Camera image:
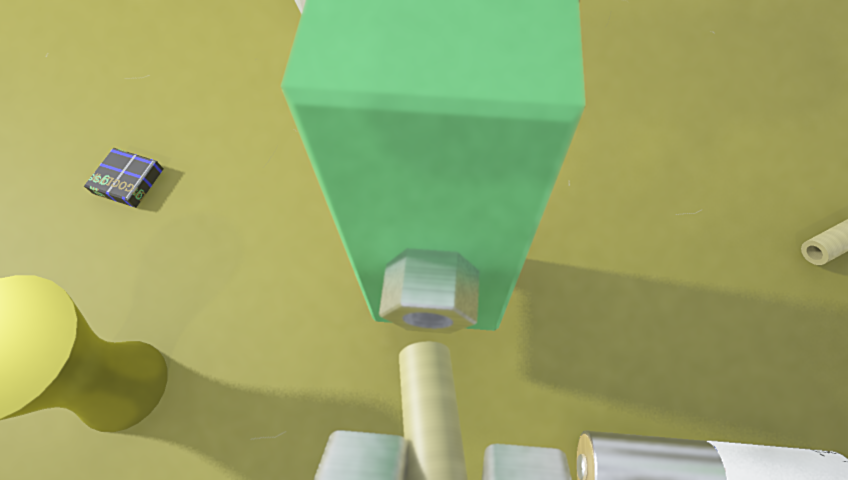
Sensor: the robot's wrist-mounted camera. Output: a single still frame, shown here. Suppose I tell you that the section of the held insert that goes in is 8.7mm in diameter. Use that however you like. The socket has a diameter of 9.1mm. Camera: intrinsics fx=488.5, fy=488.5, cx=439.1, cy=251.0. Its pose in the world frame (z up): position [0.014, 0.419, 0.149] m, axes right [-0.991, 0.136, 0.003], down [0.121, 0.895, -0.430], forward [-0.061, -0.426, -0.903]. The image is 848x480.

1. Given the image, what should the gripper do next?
Swing the held insert's back end 10° left and 15° farther from the camera, pivoting on its tip. Move the held insert 0.9 mm farther from the camera. Then slide it straight in.
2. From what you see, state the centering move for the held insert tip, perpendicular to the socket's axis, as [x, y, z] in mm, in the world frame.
[0.0, 0.0, -0.9]
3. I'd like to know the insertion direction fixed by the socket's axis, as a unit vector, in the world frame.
[-0.21, -0.98, 0.00]
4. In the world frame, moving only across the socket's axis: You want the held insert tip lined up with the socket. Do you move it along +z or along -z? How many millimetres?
0.9 mm -z
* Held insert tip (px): (424, 354)
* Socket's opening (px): (427, 320)
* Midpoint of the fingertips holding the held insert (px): (445, 471)
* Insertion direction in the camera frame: [0.08, -0.90, 0.43]
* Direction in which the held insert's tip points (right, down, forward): [-0.11, -0.76, 0.64]
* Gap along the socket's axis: 6.3 mm
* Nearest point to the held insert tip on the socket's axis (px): (424, 355)
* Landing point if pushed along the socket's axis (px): (427, 319)
